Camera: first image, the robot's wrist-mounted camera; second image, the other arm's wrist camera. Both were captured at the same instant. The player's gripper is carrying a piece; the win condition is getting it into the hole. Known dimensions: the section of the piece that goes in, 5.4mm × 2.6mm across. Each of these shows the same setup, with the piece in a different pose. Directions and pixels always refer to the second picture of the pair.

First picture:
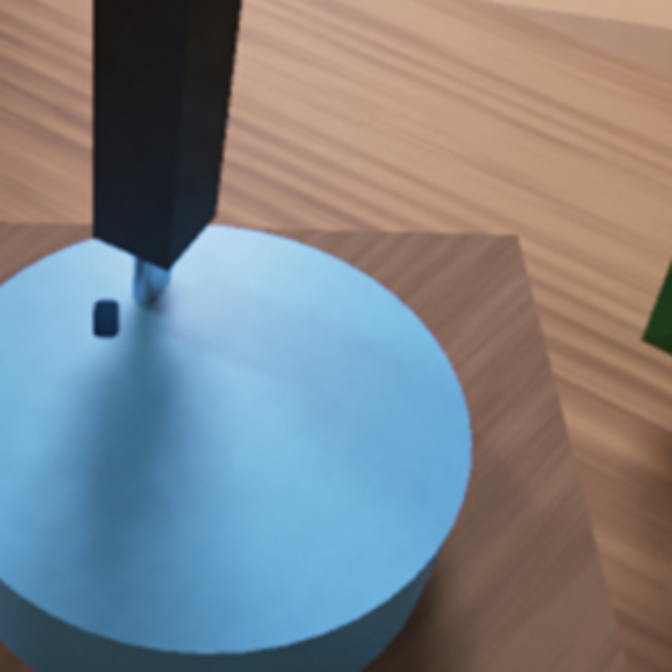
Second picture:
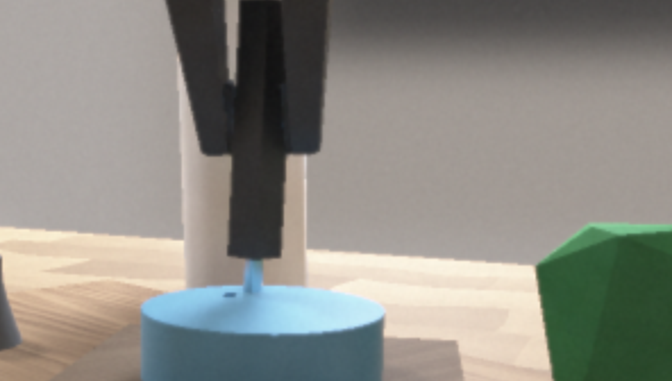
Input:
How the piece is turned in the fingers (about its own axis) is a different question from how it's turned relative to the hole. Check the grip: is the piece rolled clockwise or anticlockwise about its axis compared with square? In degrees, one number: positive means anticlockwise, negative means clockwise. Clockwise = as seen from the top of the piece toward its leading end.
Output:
-29.6

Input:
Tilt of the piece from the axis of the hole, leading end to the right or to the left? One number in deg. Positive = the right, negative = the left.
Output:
-2.0

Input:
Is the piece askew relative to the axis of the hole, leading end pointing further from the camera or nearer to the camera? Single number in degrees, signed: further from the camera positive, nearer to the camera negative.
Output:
-0.7

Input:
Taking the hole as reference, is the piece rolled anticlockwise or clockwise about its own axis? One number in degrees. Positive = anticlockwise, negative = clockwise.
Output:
-29.7

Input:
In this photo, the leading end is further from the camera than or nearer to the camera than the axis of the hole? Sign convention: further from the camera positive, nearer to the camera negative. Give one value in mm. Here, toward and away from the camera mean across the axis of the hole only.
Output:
3.3

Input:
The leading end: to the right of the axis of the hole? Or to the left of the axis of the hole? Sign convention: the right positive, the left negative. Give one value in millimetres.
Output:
5.4
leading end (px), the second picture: (252, 291)
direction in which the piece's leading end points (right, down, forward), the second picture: [-0.05, 1.00, 0.09]

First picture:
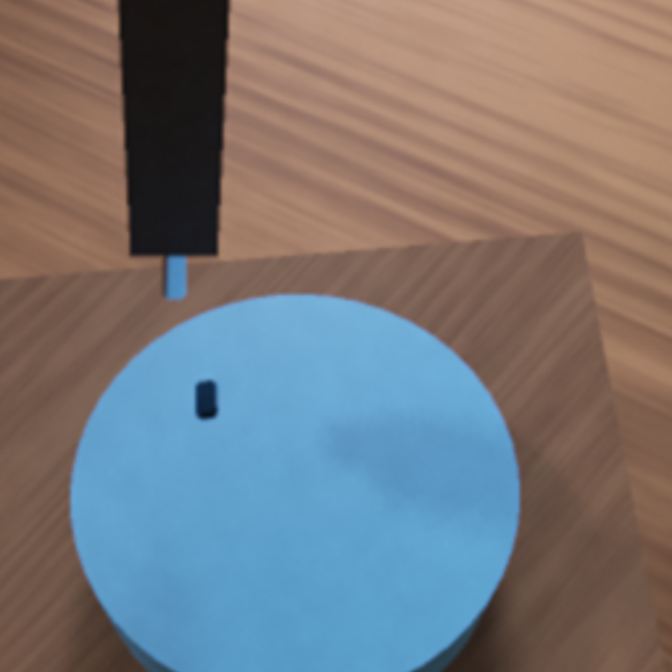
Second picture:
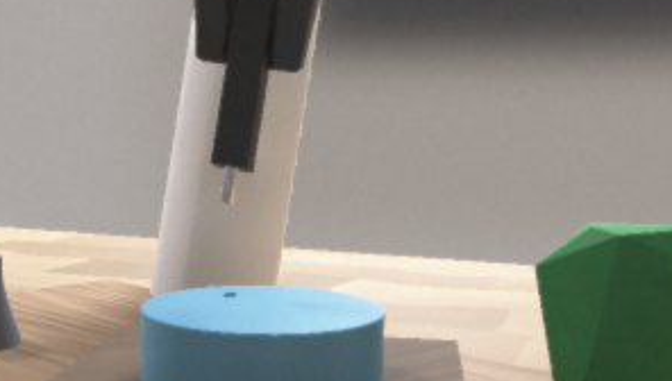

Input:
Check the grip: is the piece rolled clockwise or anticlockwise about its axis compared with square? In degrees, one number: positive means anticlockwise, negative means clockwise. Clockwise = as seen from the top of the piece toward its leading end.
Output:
0.0

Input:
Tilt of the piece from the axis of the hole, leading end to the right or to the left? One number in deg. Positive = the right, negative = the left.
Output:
-8.4

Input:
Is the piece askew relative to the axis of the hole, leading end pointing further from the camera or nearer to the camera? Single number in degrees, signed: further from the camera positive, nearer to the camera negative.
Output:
-8.1

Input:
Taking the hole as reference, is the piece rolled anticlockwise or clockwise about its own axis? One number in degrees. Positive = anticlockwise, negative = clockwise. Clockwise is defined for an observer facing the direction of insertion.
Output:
-0.2

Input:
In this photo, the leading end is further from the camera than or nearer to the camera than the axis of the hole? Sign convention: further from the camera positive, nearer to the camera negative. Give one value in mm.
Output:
2.8

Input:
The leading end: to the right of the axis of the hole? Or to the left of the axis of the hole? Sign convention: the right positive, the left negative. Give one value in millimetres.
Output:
-1.0
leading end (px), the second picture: (226, 202)
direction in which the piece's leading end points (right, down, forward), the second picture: [-0.16, 0.99, -0.05]

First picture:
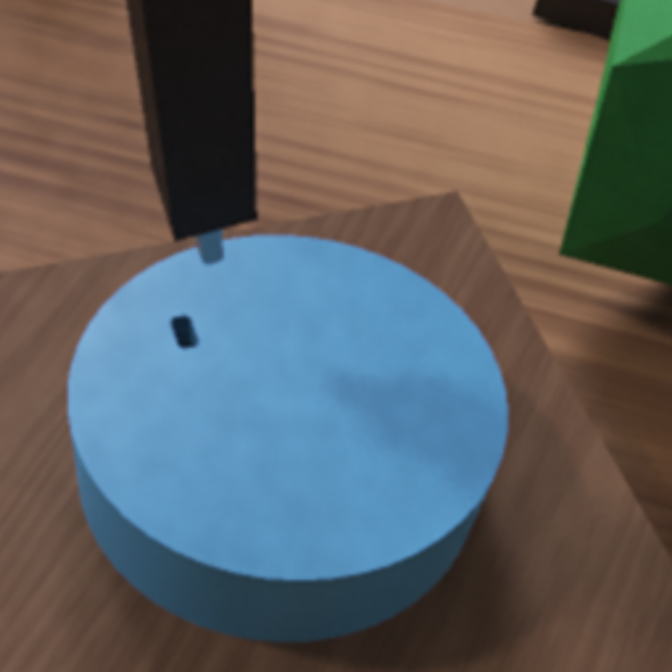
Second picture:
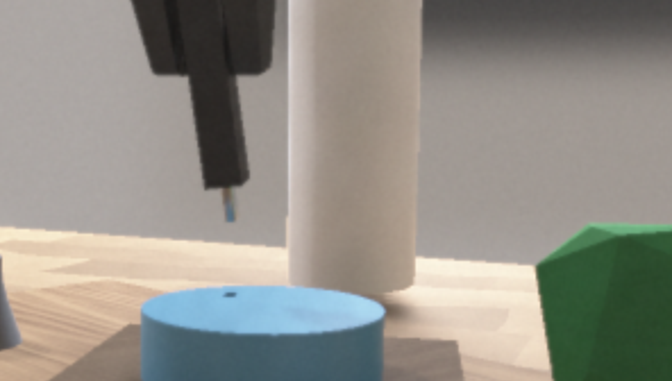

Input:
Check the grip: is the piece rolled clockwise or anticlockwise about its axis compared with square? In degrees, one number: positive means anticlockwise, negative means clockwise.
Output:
14.1

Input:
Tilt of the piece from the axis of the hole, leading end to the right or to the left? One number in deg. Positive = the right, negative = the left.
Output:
8.4

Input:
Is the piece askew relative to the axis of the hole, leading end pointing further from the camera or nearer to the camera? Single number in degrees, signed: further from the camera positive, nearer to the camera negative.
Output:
6.0

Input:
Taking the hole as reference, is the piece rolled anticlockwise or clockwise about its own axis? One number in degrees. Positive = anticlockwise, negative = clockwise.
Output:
-0.6

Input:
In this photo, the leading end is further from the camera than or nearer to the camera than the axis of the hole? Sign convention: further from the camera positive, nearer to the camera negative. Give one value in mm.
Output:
-4.9

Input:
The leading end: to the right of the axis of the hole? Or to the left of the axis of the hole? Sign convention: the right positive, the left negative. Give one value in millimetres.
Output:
0.4
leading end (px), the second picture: (232, 219)
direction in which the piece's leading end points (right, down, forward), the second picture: [0.13, 0.97, 0.20]

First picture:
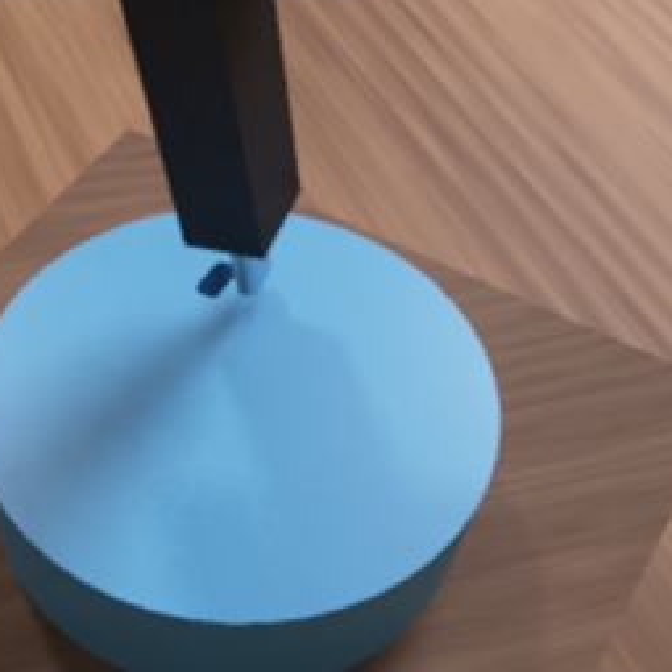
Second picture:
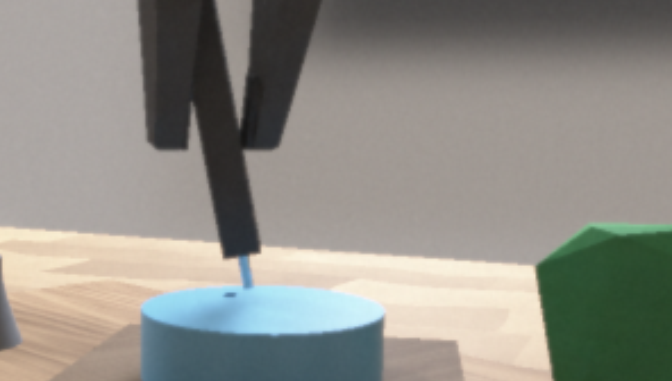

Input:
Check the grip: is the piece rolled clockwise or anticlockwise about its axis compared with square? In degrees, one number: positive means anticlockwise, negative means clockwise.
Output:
-25.1

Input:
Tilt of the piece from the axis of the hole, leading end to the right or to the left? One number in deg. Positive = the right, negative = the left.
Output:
11.1

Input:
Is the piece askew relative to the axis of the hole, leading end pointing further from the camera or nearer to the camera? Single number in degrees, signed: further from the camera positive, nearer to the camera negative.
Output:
4.5

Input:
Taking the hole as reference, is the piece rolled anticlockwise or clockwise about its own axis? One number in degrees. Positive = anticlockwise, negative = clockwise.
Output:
8.2

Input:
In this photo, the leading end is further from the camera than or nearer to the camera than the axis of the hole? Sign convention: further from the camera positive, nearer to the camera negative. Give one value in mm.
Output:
-0.3

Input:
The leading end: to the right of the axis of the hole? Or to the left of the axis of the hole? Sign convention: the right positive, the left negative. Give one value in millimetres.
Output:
4.4
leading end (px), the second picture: (248, 286)
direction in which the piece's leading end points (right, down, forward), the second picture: [0.18, 0.97, 0.17]
